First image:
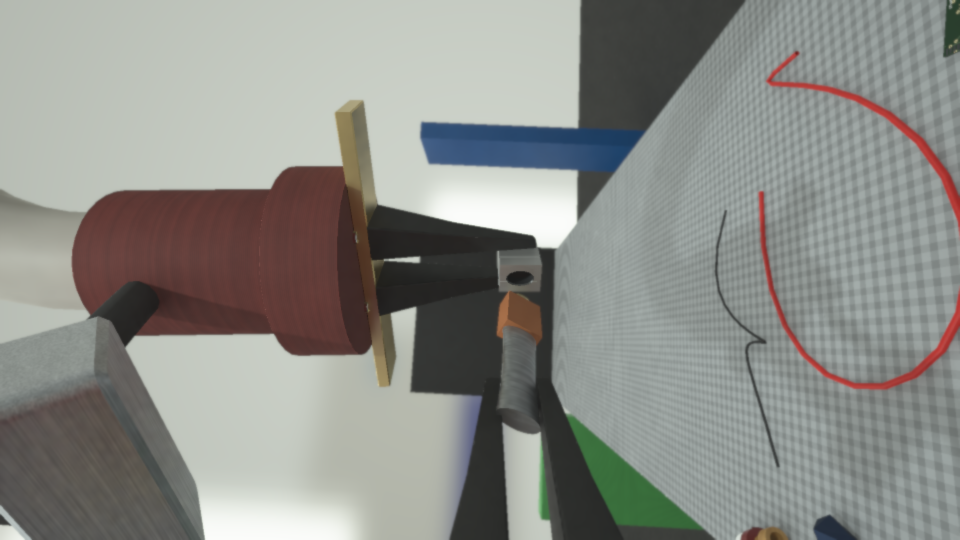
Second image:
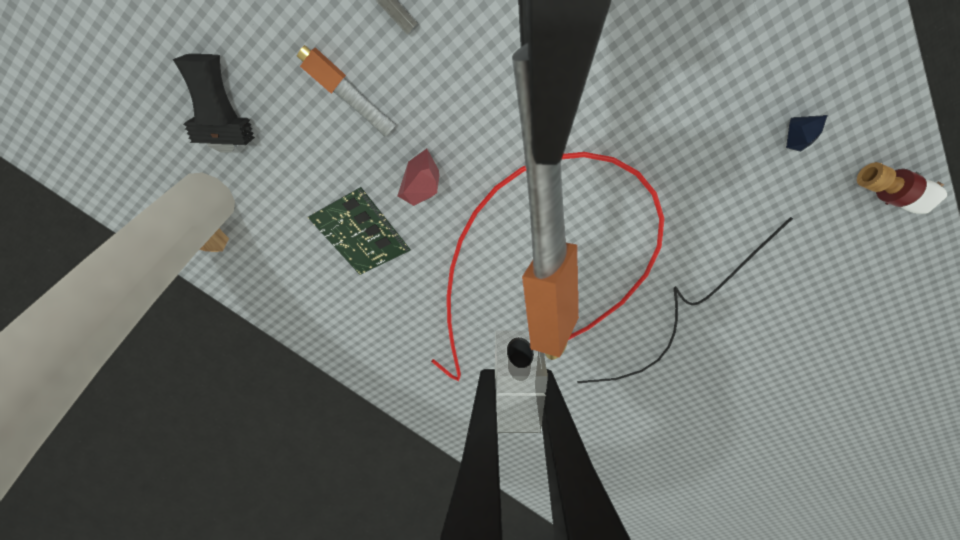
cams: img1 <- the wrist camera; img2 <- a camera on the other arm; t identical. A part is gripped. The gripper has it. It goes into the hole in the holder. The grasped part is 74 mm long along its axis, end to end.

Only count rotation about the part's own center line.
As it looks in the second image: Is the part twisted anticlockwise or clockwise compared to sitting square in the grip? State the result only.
Clockwise
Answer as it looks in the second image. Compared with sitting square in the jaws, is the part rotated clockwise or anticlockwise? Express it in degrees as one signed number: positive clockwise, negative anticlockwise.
28.6
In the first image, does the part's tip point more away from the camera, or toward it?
Away
